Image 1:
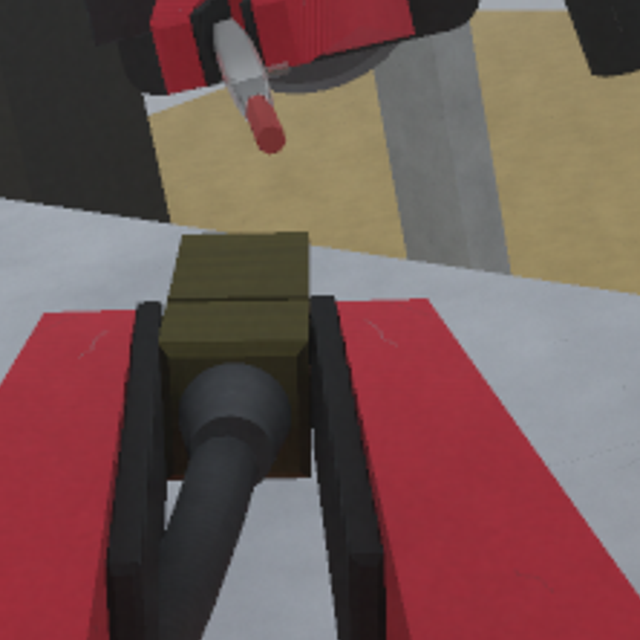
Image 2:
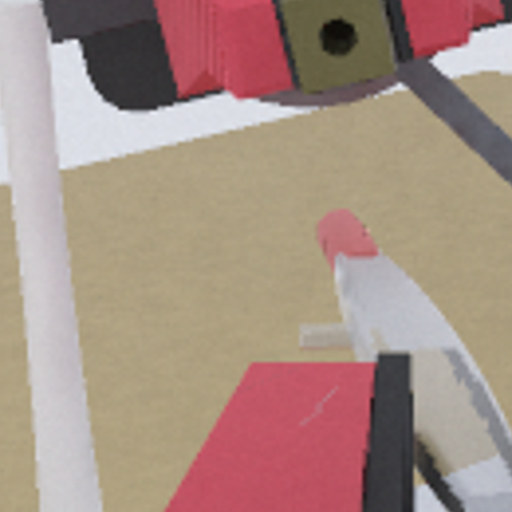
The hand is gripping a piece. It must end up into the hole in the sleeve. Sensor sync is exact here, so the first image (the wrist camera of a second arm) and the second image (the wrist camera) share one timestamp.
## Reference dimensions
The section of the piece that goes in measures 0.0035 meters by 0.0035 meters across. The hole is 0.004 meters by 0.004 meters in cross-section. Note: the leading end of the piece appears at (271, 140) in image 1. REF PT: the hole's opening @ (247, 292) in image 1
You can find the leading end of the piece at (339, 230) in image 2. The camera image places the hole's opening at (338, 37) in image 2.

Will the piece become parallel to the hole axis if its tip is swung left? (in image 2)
No
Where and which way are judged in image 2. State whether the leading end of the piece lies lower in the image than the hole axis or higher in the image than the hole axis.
Lower
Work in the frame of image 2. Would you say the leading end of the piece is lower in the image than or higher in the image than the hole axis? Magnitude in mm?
Lower, 6.1 mm
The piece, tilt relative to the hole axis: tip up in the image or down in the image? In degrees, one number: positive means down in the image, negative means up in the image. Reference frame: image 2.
1
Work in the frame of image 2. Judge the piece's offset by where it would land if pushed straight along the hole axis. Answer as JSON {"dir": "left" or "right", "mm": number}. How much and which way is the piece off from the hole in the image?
{"dir": "right", "mm": 1.2}
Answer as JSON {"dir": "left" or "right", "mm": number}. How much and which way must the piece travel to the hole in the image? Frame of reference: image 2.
{"dir": "left", "mm": 1.2}
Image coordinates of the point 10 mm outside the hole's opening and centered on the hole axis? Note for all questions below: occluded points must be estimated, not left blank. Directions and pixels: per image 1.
(251, 252)
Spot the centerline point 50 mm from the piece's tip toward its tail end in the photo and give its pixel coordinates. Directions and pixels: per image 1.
(236, 56)
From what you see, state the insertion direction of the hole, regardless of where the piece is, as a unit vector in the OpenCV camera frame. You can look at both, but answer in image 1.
[-0.03, 0.29, -0.96]
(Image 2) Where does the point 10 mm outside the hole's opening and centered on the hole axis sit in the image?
(336, 50)
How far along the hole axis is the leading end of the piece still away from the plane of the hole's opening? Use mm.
70.0 mm
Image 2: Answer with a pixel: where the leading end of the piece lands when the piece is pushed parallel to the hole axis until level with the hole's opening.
(349, 94)
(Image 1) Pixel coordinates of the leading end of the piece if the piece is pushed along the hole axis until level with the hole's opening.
(252, 364)
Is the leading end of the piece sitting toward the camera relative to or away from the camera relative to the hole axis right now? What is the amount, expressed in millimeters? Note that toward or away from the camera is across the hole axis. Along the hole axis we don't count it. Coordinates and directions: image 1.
Away, 6.1 mm
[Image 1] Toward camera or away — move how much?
6.1 mm toward the camera.
